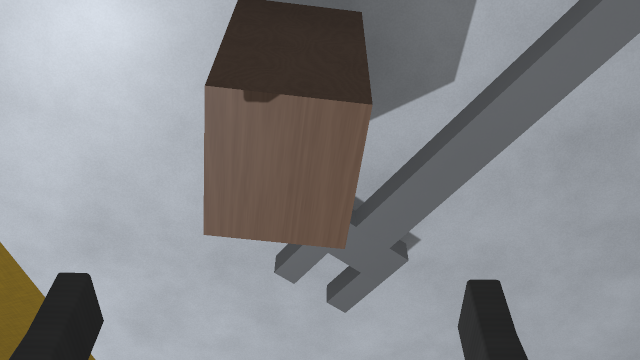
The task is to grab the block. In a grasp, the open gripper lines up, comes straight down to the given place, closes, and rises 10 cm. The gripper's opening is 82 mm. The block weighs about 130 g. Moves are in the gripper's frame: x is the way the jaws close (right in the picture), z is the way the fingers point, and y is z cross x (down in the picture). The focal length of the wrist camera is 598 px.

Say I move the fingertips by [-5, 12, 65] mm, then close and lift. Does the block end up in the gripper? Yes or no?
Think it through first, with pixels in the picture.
Open fingertips: [154, 174] and [405, 178]
Their height above the table: 72 mm
Way in: clear.
The fingers overlap it by 5 mm from their tips.
Width at the pads: 50 mm
Once gripped, the pads press on it about 5° from head-on.
Weight: about 130 g
Center of mass: [288, 115], 4 mm horizontally from the middle of where it's gripped
The pads can hold that.
Answer: Yes

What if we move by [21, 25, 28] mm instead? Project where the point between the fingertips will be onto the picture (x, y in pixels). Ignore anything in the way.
[362, 291]

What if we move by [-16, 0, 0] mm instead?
[208, 299]

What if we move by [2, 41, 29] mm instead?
[297, 323]

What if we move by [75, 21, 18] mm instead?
[566, 309]

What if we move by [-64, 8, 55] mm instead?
[84, 183]

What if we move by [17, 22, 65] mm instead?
[346, 204]

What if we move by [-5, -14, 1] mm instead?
[254, 251]
